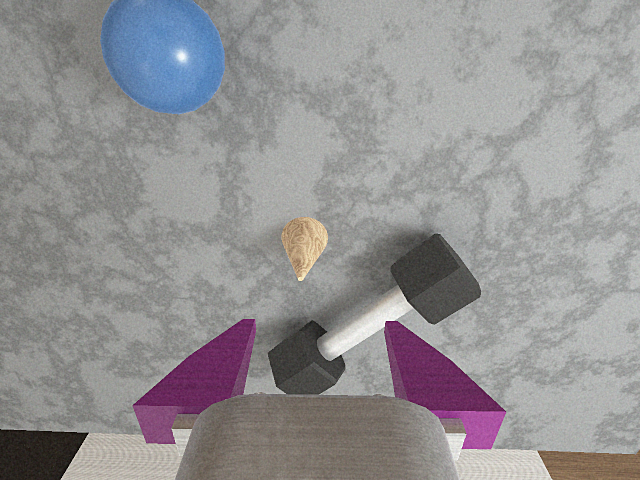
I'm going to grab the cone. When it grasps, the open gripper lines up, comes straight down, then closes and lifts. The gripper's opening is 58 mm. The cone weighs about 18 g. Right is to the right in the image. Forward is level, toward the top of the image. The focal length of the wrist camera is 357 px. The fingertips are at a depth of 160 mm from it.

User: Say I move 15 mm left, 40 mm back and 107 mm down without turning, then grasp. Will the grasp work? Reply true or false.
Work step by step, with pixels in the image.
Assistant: Open fingertips: [263, 267] and [339, 268]
Their height above the table: 48 mm
Way in: clear.
The fingers overlap it by 14 mm from their tips.
Width at the pads: 11 mm
Once gripped, the pads press on it about 15° from head-on.
Weight: about 18 g
Center of mass: [303, 247], 0 mm horizontally from the middle of where it's gripped
The pads can hold that.
Answer: true

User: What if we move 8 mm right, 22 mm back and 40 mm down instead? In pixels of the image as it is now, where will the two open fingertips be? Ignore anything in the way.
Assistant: [283, 306] and [384, 307]

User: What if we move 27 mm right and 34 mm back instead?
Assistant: [315, 376] and [432, 378]

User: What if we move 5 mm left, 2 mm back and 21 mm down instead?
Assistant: [252, 297] and [367, 299]

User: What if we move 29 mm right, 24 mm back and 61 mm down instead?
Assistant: [321, 286] and [413, 287]
